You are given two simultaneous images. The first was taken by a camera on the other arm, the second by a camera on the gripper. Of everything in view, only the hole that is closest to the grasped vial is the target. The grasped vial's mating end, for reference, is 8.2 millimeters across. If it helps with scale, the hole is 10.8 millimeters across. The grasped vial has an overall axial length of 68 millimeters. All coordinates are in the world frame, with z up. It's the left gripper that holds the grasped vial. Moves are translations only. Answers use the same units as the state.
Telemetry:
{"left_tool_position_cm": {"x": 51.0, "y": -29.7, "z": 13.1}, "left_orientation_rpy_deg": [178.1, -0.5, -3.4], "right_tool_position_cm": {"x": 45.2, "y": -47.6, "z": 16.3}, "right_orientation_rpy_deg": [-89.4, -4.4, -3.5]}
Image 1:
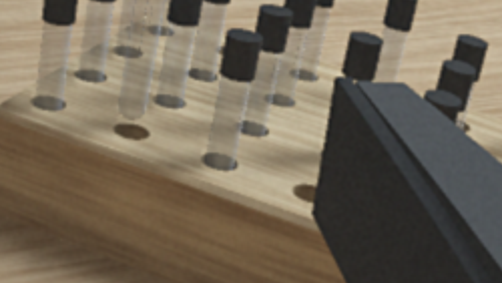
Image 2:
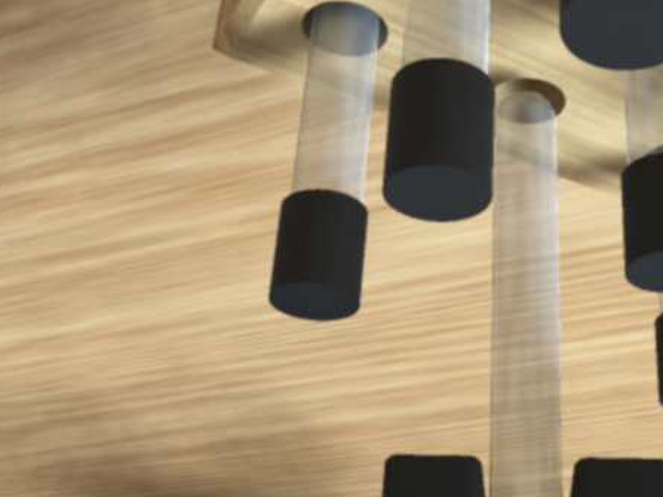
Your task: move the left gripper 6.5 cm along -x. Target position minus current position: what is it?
{"x": -6.5, "y": 0.0, "z": 0.0}
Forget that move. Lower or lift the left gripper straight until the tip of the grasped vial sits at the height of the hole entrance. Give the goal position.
{"x": 51.0, "y": -29.7, "z": 12.9}
